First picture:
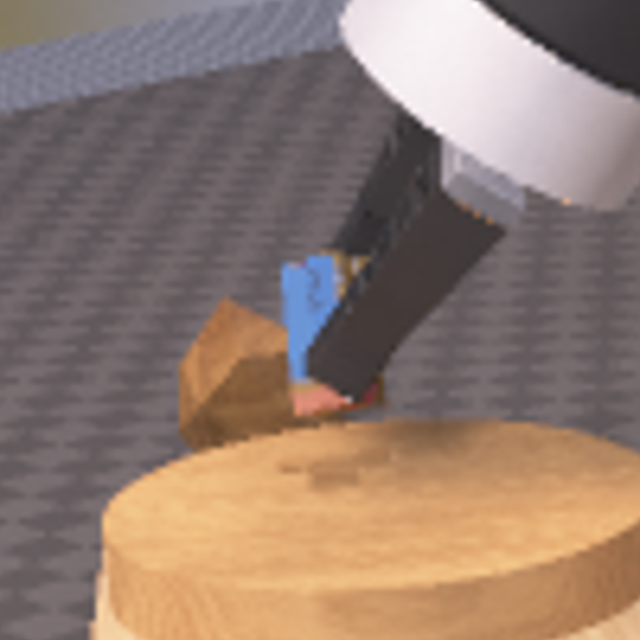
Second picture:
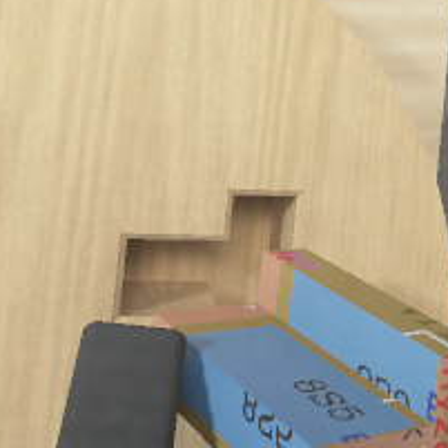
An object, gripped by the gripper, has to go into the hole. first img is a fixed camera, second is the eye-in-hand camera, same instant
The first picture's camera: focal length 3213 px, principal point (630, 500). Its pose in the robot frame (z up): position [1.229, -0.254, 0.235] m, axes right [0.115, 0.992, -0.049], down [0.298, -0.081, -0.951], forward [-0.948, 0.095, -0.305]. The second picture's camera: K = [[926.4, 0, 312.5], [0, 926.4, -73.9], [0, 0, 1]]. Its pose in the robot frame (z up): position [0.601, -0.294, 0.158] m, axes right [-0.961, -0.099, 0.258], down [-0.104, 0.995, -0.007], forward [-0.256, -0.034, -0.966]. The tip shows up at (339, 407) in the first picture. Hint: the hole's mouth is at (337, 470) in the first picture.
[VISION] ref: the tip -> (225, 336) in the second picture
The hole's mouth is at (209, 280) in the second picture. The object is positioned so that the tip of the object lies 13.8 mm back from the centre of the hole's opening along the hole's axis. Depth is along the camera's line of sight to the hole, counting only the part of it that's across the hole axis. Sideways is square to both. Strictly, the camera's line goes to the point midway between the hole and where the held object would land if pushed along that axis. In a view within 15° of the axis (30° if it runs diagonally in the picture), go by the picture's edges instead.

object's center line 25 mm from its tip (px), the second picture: (354, 438)

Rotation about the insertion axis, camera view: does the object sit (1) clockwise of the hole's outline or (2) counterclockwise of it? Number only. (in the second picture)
1
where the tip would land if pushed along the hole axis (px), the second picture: (208, 292)

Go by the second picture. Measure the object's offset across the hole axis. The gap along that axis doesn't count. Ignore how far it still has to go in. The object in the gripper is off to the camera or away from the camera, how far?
Away from the camera, 1.4 mm.

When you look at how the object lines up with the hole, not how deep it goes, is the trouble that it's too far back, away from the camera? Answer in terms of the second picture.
Yes

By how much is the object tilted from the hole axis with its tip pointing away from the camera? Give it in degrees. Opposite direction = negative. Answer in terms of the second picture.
-9
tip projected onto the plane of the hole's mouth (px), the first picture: (344, 470)
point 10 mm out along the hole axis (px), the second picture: (221, 310)
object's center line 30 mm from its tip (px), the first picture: (326, 265)
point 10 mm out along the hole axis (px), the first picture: (333, 425)
